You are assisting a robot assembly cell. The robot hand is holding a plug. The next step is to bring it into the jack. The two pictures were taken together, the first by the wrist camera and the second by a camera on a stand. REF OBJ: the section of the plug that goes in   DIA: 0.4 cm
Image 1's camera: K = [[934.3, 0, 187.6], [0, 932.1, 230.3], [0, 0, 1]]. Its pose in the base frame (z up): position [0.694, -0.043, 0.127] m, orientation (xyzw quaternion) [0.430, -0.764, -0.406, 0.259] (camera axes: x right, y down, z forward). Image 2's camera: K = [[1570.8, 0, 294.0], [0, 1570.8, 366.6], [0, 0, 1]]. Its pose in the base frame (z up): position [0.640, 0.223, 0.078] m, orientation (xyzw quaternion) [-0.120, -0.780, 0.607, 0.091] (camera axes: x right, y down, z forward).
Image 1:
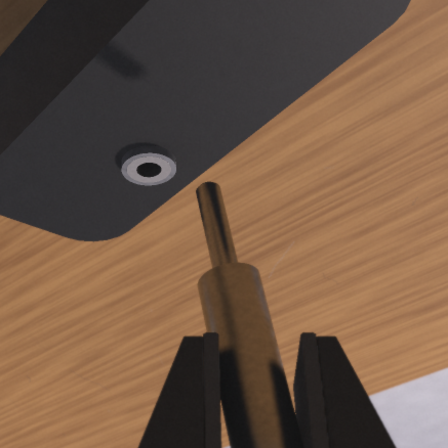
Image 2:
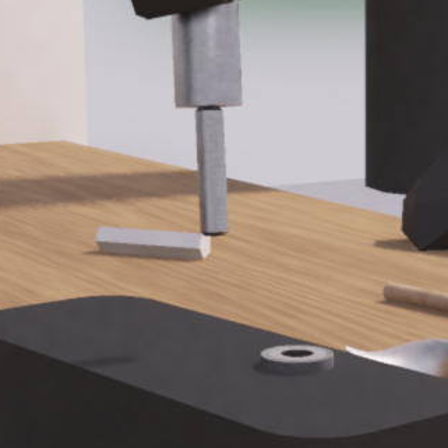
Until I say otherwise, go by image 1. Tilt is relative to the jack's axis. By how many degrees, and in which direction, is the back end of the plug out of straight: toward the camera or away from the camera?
3°, toward the camera
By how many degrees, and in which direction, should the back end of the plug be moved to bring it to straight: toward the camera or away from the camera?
3°, away from the camera
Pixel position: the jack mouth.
(149, 169)
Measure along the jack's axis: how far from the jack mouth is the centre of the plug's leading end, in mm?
14.1 mm
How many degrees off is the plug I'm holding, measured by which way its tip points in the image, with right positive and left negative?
-7°
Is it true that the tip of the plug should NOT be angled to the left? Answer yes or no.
yes
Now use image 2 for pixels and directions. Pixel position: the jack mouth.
(297, 353)
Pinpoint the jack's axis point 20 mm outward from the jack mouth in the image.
(296, 206)
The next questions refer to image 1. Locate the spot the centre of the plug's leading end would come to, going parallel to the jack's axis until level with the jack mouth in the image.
(202, 118)
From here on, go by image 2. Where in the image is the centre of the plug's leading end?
(214, 235)
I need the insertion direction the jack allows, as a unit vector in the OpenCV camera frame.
[0.00, 0.97, 0.25]
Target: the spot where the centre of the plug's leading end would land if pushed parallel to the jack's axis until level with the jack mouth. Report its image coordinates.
(216, 333)
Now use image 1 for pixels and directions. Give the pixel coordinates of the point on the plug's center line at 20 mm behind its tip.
(231, 292)
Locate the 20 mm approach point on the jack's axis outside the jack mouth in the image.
(152, 265)
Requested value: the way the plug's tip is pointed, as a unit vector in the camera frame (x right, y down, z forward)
[-0.16, -0.80, 0.58]
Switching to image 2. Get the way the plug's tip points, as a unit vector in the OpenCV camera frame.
[0.04, 0.99, 0.12]
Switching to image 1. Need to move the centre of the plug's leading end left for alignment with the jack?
Yes
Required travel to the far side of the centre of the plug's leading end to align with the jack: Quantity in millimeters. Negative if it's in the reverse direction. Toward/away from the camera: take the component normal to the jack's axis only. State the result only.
13.7
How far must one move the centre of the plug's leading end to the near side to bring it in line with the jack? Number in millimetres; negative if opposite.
-13.7
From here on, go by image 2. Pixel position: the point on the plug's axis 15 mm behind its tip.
(209, 128)
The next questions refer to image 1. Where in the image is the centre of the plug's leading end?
(207, 187)
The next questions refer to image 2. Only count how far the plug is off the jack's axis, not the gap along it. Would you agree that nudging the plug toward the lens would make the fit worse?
No
